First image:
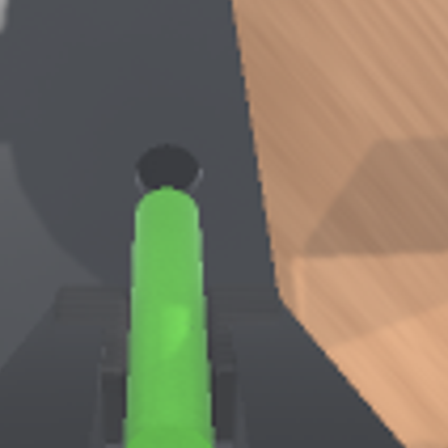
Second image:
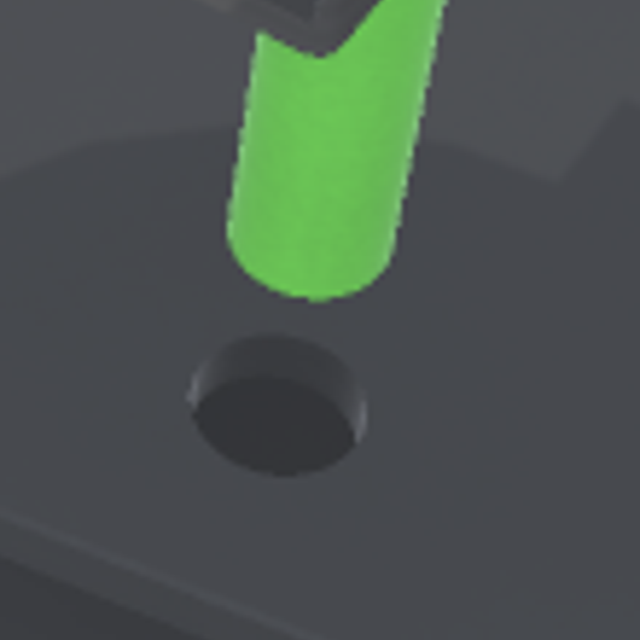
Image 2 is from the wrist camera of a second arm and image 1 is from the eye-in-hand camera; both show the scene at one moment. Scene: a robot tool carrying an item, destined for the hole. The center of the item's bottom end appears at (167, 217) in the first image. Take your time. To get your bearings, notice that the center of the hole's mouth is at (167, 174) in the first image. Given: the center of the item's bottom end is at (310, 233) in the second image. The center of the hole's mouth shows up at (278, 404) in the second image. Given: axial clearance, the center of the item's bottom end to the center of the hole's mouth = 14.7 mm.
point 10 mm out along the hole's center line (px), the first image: (167, 203)
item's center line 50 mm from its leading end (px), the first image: (168, 430)
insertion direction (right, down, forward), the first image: [-0.01, -0.25, 0.97]
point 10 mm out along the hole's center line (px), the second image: (298, 291)
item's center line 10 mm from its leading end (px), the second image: (333, 107)
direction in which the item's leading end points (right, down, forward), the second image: [-0.05, 0.65, 0.75]
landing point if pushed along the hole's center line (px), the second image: (279, 402)
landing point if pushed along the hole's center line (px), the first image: (166, 174)
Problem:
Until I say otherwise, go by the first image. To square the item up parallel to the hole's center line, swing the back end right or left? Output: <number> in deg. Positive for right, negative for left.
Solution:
0
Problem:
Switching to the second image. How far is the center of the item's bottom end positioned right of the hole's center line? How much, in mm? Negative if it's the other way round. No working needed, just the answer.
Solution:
0.0
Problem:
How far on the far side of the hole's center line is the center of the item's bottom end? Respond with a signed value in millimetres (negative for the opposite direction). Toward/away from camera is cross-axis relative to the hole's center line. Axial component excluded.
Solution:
0.1
